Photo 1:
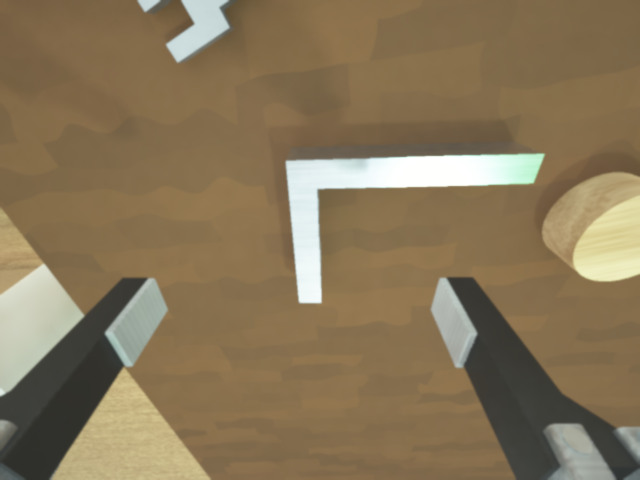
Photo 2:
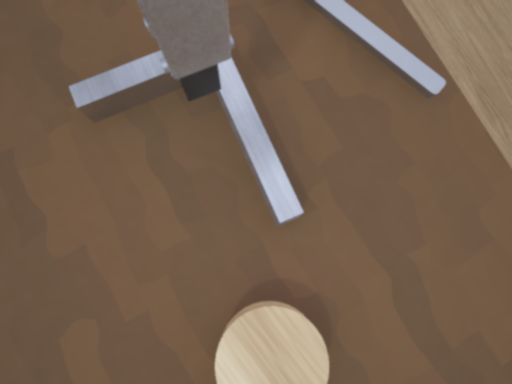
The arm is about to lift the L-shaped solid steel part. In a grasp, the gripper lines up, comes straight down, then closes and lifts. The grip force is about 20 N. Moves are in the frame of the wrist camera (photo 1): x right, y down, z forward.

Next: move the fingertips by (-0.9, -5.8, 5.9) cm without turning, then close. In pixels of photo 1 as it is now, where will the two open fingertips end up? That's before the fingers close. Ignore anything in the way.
(203, 174) and (378, 173)

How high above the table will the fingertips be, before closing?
1.7 cm

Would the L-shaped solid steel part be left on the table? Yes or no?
Yes

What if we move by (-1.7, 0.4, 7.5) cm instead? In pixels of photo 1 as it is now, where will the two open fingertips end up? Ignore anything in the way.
(201, 277) and (359, 277)

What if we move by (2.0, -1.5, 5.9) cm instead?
(252, 249) and (426, 248)

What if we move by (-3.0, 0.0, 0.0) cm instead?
(82, 294) and (353, 293)

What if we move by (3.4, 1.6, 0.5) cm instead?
(256, 333) and (516, 333)

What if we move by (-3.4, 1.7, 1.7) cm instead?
(105, 325) and (338, 325)

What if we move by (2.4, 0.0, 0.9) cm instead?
(234, 289) and (486, 289)

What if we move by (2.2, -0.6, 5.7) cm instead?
(255, 264) and (432, 264)
